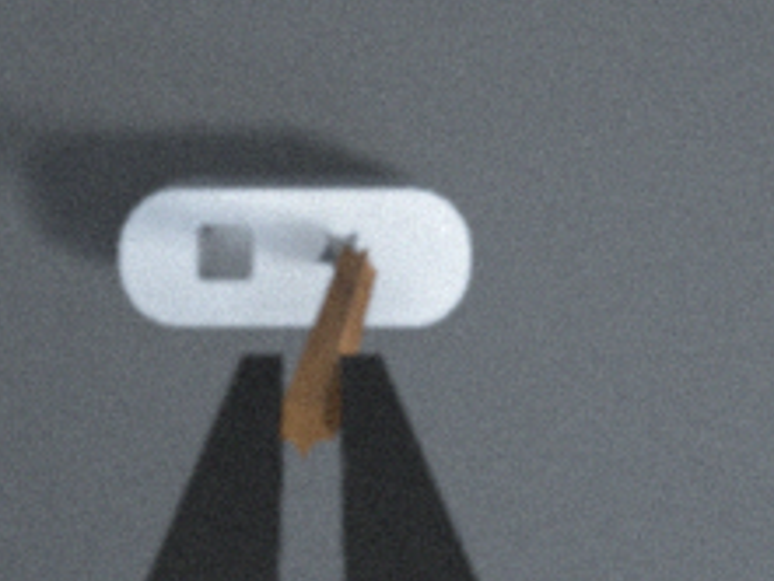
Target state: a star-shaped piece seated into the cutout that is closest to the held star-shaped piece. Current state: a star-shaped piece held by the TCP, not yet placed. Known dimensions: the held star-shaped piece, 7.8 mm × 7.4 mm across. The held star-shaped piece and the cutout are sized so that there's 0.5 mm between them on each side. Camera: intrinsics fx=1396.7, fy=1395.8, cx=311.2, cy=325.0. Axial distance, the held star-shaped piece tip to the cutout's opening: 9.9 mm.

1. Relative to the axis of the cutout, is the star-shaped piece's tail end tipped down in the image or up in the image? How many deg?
Down, 7 degrees

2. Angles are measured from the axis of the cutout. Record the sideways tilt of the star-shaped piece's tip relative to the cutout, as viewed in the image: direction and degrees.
Right, 6°

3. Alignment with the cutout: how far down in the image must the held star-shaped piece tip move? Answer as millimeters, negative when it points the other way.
-0.5

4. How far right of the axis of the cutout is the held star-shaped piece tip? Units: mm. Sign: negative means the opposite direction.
2.7

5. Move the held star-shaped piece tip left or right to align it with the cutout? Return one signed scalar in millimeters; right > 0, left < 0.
-2.7
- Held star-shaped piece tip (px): [356, 263]
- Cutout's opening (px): [340, 253]
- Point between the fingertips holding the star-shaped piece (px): [311, 382]
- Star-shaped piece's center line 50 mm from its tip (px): [329, 349]
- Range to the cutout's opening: 25.5 cm
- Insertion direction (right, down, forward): [0.01, -0.17, 0.98]
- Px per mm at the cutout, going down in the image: 5.4
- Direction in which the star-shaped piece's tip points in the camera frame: [0.11, -0.28, 0.95]
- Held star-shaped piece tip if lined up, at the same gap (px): [341, 260]
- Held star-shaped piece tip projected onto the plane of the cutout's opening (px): [355, 256]
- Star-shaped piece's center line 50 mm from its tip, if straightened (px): [364, 309]
